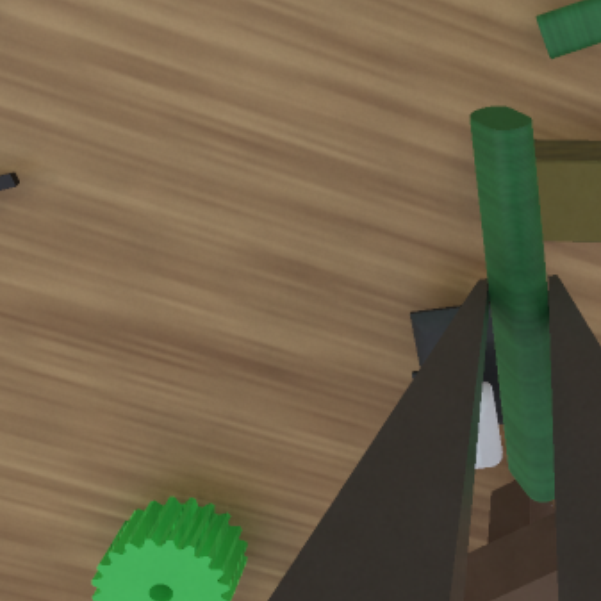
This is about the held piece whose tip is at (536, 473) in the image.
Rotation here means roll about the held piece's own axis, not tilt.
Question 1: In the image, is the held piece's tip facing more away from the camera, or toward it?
Away
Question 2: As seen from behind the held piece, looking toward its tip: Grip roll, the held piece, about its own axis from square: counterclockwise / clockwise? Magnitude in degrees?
Counterclockwise, 32 degrees
